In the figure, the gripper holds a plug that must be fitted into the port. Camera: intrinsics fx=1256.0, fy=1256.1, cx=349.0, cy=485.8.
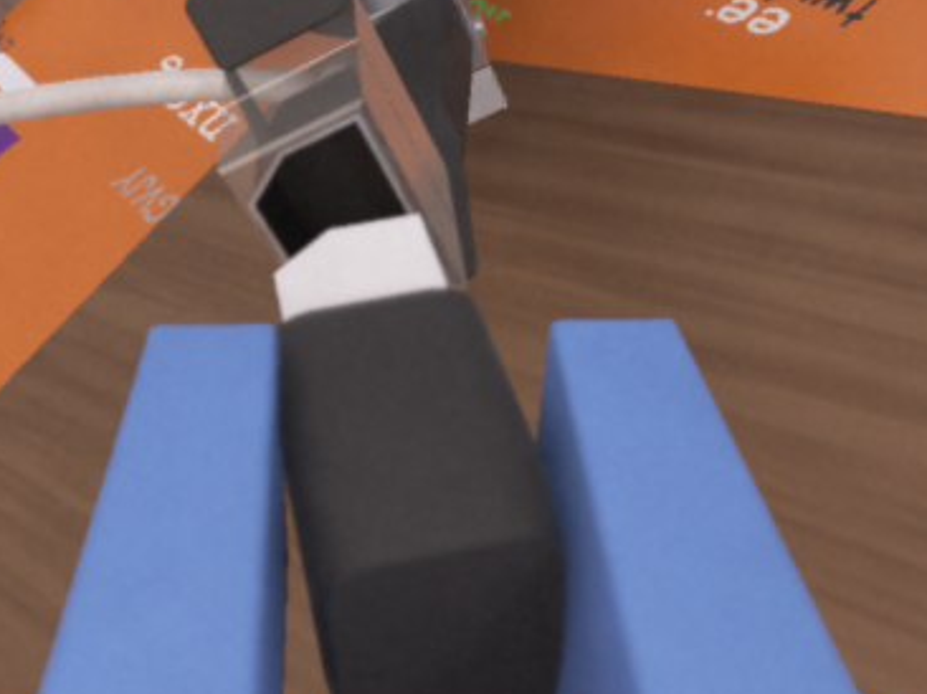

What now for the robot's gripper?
Swing the plug's back end 8° to the left, pivoting on its tip. Turn it 21° anticlockwise, as seen from its back end. Shift the plug 3.9 mm away from the viewer. Then guide it straight in.
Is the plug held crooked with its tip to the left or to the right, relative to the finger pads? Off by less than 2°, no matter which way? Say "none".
left
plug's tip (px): (355, 329)
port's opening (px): (347, 236)
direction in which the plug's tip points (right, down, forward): [-0.17, -0.69, 0.71]
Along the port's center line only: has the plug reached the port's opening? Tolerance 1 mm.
no
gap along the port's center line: 19.2 mm
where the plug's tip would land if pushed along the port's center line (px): (346, 197)
